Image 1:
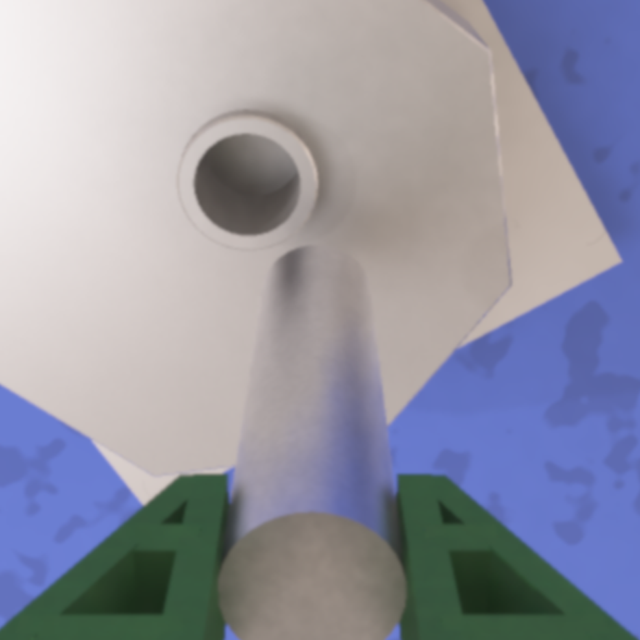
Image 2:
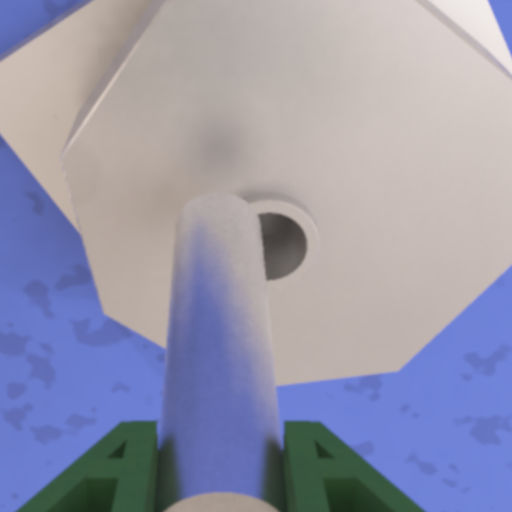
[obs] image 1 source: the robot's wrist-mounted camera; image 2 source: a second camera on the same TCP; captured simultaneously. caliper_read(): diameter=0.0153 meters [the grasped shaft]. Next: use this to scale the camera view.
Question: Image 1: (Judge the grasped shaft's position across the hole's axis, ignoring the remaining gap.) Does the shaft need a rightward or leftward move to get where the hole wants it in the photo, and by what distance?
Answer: Leftward, 11.1 mm
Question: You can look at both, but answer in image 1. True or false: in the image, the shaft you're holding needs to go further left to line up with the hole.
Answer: True
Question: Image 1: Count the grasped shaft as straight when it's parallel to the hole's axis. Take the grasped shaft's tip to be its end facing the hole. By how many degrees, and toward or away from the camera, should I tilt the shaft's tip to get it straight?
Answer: 2.4 degrees, toward the camera.
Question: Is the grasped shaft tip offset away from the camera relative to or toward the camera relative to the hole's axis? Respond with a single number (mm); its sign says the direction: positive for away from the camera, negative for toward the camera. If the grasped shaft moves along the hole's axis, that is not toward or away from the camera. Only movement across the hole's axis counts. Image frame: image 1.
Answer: 10.6
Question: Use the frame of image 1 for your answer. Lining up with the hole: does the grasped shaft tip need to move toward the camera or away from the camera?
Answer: toward
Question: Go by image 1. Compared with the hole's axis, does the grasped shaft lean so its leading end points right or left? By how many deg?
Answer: 0.6 degrees right
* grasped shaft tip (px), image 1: (316, 297)
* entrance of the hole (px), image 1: (247, 185)
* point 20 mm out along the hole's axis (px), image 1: (238, 232)
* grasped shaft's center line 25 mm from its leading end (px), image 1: (315, 374)
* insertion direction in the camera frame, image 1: [0.00, -0.39, 0.92]
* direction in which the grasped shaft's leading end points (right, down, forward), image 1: [0.01, -0.35, 0.94]
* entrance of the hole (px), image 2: (268, 247)
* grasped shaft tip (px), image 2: (217, 230)
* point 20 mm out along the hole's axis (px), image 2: (274, 302)
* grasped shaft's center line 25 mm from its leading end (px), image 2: (218, 314)
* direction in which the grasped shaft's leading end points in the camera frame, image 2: [-0.01, -0.57, 0.82]
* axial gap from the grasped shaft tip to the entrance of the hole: 14.2 mm
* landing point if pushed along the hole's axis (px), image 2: (217, 195)
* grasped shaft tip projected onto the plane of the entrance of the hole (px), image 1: (316, 259)
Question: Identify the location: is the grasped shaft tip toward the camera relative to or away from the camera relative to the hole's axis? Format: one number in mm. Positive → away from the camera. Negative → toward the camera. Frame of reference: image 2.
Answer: -12.2
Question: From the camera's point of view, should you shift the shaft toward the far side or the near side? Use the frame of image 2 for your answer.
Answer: The far side
